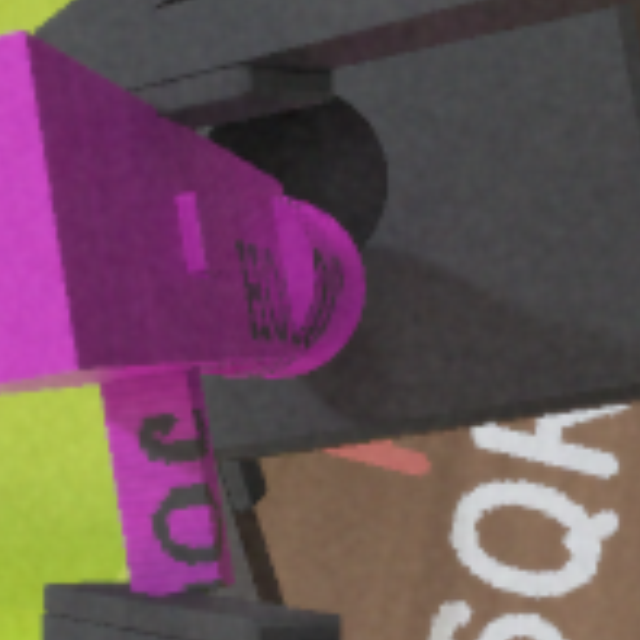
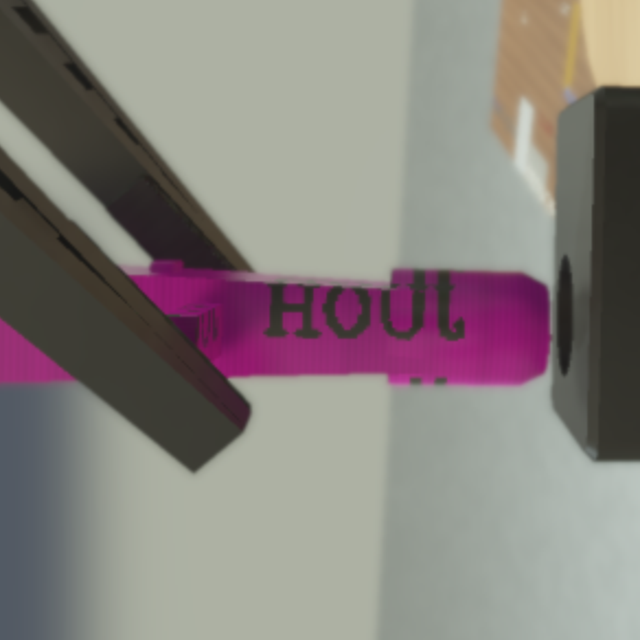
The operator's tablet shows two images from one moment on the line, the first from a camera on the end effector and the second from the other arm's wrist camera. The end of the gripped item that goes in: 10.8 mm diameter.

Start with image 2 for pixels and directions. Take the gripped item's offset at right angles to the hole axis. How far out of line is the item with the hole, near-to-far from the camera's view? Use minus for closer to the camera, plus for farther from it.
-6.6 mm
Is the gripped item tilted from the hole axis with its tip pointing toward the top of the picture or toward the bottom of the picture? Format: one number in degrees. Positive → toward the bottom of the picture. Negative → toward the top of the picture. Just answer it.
+1
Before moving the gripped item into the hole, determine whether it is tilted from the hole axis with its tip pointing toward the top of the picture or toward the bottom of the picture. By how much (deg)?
Down, 1°
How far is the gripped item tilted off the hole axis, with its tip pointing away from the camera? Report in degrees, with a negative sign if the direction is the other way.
-1
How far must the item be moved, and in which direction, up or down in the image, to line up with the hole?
1.4 mm up
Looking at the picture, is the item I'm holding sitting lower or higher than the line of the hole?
lower
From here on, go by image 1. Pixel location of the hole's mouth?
[288, 183]
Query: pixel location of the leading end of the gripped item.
[284, 290]
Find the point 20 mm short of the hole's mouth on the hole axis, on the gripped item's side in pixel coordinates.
[189, 155]
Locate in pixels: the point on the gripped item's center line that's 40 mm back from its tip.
[56, 246]
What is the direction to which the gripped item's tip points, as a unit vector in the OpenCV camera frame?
[0.46, 0.05, 0.88]
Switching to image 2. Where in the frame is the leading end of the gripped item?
[545, 329]
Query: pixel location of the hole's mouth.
[564, 315]
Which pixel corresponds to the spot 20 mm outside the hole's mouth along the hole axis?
[359, 313]
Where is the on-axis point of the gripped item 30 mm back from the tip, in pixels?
[211, 321]
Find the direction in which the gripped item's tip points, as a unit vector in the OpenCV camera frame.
[0.99, 0.03, 0.15]
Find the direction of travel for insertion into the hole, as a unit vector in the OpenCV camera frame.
[0.99, 0.02, 0.16]
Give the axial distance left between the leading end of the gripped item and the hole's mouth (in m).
0.0027 m
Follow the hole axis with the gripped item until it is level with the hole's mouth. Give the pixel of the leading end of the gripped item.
[574, 329]
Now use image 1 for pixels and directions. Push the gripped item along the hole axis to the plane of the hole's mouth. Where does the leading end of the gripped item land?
[296, 291]
